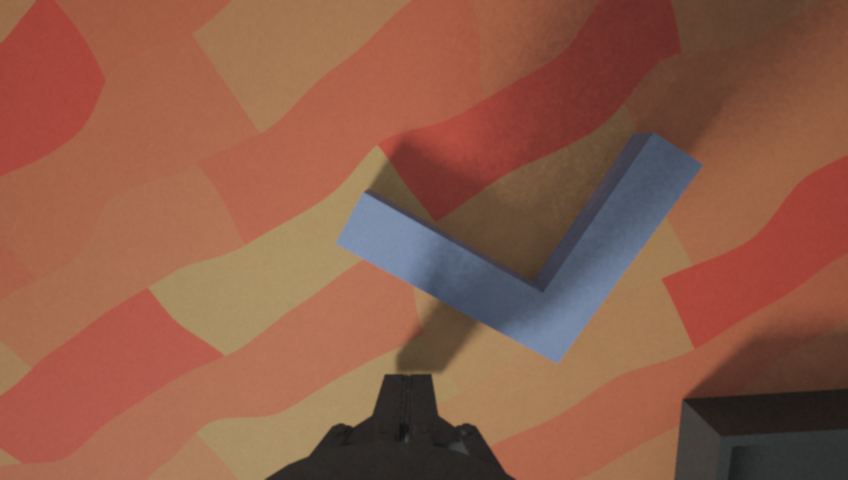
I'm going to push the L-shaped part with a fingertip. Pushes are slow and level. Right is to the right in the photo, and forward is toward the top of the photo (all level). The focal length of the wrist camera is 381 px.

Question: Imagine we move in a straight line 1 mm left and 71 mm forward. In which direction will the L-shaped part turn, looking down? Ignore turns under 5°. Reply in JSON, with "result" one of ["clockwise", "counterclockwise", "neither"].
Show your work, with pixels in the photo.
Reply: The push goes from (408, 383) to (405, 225).
In the photo, it goes mostly up.
The center of mass is at (522, 257).
The push's line passes left of the center of mass.
Pushing up, left of the center of mass, turns it clockwise.
Answer: {"result": "clockwise"}
